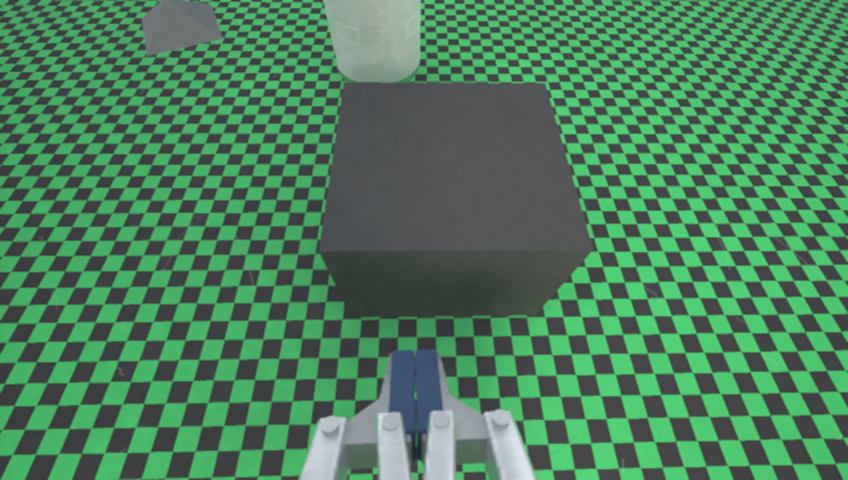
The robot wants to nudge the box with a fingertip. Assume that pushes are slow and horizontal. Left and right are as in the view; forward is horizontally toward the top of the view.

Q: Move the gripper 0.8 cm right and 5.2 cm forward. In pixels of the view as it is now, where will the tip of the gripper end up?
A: [436, 229]

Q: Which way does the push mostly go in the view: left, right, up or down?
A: up

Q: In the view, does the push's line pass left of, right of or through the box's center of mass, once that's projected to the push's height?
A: Through it

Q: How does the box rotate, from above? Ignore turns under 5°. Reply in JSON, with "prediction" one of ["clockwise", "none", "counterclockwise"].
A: {"prediction": "none"}
